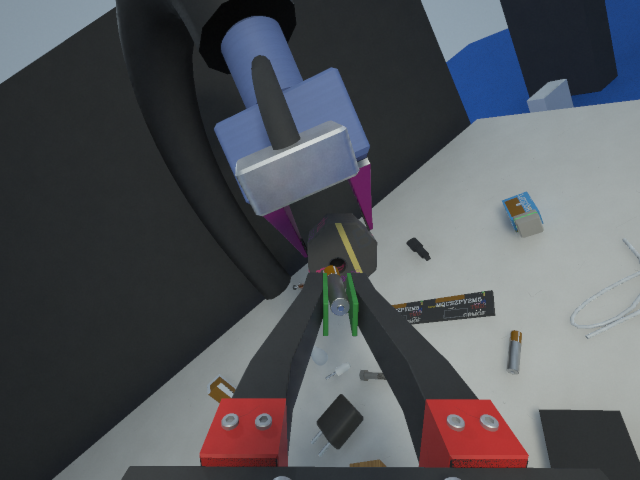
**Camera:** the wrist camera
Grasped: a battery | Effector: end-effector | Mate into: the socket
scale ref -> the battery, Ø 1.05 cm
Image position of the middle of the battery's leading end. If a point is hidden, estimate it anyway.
[330, 272]
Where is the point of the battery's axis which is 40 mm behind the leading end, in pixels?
[339, 303]
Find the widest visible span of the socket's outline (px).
17 px
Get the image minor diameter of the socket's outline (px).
16 px
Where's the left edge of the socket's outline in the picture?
[329, 267]
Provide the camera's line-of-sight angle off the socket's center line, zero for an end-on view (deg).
20°
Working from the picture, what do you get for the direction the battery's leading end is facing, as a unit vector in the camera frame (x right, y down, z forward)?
[-0.08, -0.31, 0.95]
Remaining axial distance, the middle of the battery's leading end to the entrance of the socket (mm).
10.9 mm
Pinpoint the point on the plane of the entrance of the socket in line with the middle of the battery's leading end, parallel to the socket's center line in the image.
[330, 267]
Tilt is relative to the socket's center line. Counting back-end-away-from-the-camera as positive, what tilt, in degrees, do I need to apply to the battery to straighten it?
-4 degrees
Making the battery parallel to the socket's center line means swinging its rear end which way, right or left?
Left
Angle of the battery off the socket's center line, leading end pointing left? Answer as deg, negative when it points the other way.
5
